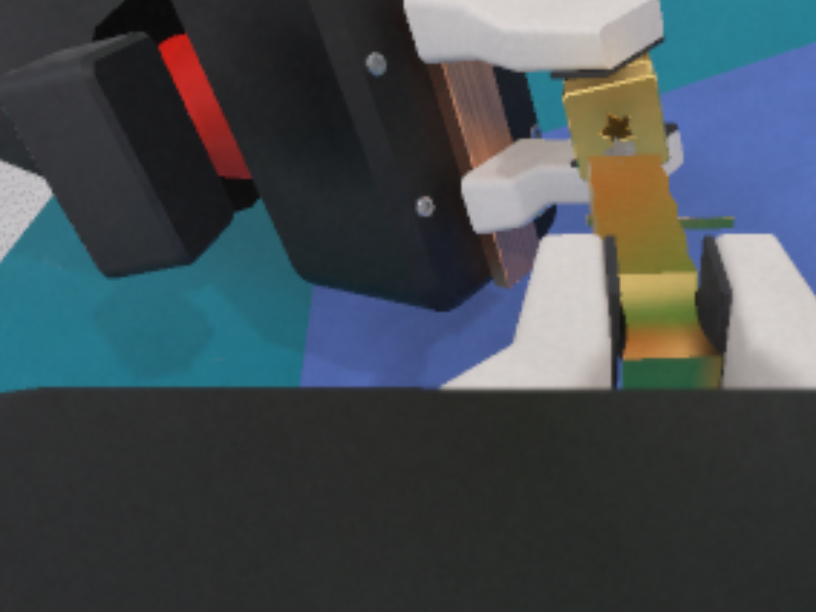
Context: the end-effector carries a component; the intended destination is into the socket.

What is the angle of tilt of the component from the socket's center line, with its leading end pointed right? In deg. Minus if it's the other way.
-1
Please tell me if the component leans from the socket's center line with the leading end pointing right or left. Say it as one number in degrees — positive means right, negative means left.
-1
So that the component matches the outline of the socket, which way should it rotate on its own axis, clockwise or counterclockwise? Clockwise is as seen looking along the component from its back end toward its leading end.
Counterclockwise
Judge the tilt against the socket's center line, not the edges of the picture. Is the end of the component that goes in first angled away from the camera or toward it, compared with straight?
toward
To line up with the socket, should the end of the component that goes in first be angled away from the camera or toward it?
away
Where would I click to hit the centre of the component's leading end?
(619, 150)
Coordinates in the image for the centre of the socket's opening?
(617, 130)
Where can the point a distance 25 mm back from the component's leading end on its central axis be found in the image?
(633, 214)
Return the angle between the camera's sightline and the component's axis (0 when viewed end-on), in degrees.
24
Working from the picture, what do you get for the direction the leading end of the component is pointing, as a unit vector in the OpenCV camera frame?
[-0.02, -0.59, 0.81]
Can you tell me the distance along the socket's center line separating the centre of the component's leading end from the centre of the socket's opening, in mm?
12
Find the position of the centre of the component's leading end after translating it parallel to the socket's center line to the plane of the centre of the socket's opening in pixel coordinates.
(617, 129)
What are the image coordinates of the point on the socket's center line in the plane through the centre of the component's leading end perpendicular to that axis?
(620, 151)
